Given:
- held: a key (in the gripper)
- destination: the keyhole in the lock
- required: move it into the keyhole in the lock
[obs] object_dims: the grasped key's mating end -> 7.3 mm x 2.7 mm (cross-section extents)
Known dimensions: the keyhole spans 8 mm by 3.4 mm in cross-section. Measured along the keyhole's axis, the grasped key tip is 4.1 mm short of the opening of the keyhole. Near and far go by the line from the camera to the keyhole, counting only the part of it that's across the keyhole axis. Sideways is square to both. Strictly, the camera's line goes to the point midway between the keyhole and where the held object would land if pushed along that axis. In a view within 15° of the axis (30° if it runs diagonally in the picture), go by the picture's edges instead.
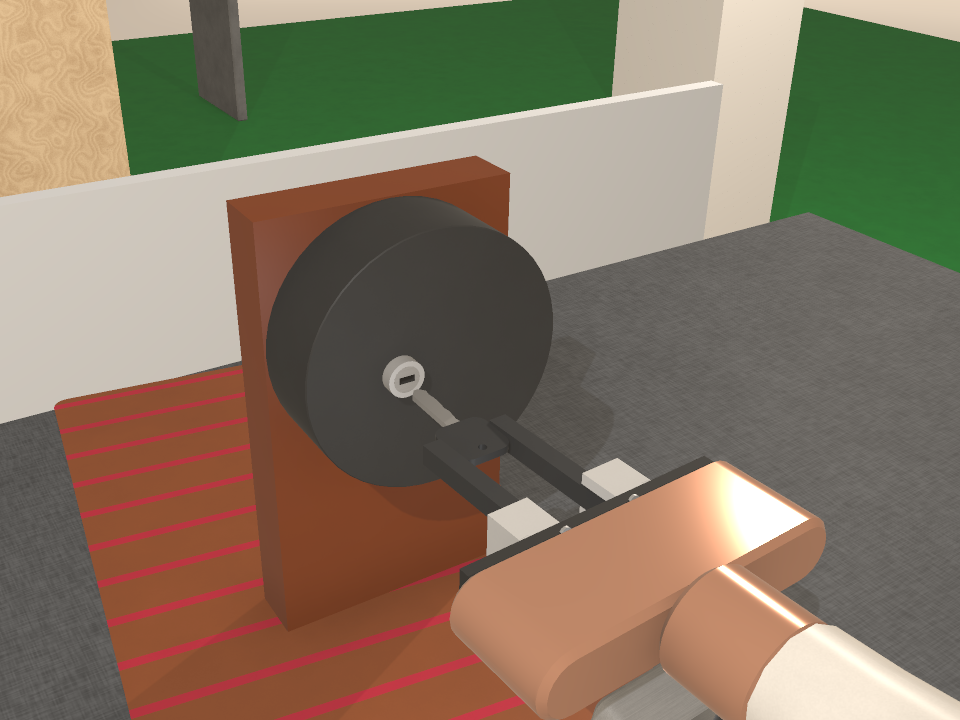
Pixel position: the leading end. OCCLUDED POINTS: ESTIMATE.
[415, 392]

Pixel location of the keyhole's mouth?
[407, 379]

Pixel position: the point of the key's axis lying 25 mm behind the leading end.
[446, 419]

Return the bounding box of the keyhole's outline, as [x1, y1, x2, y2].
[399, 374, 414, 385]

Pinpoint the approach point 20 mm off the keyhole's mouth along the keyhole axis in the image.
[429, 399]

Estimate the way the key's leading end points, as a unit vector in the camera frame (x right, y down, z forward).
[-0.58, -0.45, 0.68]

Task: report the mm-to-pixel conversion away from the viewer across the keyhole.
1.7

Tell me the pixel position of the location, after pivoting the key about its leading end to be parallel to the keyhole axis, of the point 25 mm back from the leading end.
[444, 417]

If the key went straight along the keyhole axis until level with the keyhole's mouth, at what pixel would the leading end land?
[411, 388]

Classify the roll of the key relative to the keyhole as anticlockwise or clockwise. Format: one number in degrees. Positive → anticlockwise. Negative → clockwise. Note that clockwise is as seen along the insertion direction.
0

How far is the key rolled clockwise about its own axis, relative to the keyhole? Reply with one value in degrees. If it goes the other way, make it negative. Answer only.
0

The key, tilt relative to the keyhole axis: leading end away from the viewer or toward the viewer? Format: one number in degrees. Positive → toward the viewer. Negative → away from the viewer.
5

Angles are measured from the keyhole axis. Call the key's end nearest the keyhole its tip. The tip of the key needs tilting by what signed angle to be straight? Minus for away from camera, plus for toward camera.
-5°

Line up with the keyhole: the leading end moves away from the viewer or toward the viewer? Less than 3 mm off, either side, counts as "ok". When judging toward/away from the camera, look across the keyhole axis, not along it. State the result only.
toward

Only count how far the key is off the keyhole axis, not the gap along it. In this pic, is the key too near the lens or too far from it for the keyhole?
Too far
